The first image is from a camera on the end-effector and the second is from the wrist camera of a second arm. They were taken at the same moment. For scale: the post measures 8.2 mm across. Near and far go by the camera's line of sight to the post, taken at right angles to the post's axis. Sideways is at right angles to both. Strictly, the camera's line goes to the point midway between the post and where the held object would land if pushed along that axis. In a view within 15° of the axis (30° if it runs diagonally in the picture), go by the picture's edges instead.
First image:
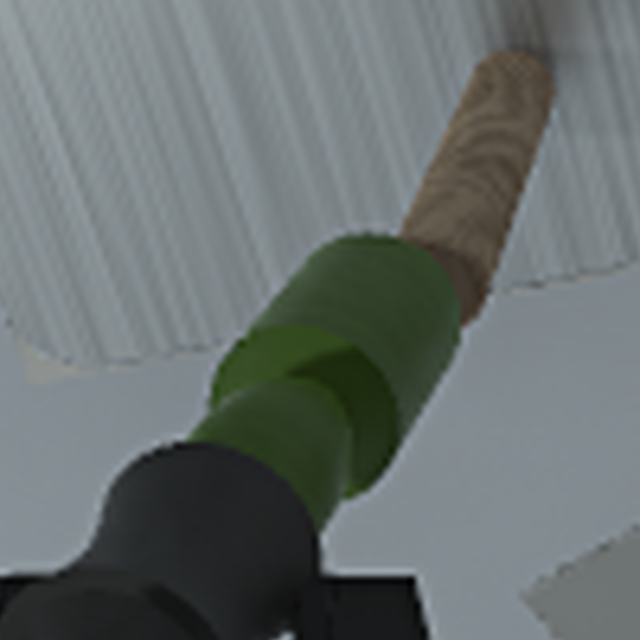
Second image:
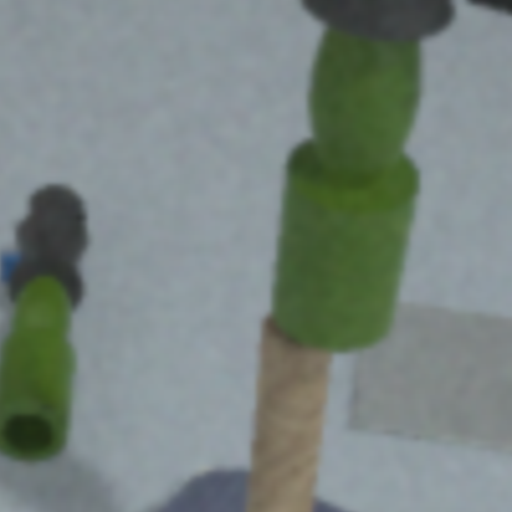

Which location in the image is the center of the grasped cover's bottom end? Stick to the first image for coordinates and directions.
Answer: (376, 315)
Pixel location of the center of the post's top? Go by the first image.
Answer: (433, 287)
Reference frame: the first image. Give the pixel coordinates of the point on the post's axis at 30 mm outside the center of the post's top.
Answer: (356, 478)
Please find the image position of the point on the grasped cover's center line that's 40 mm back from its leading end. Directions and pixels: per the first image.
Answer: (200, 562)
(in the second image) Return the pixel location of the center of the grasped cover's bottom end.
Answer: (332, 311)
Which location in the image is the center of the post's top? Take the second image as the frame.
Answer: (298, 324)
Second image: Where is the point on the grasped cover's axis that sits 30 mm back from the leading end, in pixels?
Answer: (366, 77)
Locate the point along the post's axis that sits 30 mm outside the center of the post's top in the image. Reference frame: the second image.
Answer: (321, 83)
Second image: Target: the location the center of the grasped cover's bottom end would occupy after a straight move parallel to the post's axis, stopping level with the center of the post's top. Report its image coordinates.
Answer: (329, 336)
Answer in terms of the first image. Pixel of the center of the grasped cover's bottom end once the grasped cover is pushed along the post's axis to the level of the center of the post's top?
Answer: (385, 295)
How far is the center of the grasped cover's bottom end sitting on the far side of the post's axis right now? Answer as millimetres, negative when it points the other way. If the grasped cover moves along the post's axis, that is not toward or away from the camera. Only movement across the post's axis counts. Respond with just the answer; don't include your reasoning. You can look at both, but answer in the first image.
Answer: 2.2
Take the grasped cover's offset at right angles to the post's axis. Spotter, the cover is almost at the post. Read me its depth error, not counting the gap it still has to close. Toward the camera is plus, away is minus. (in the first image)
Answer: -2.2 mm
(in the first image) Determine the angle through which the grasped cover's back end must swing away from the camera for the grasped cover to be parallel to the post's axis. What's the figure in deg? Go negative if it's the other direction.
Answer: 1.3
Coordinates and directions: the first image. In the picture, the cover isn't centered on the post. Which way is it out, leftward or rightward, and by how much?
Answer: Leftward, 3.1 mm
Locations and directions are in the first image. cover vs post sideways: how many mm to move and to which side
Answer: 3.1 mm, right
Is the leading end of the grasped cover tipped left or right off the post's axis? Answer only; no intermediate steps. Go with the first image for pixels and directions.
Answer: Right
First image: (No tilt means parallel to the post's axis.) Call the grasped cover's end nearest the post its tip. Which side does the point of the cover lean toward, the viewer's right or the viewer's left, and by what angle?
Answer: The viewer's right, 5.1°
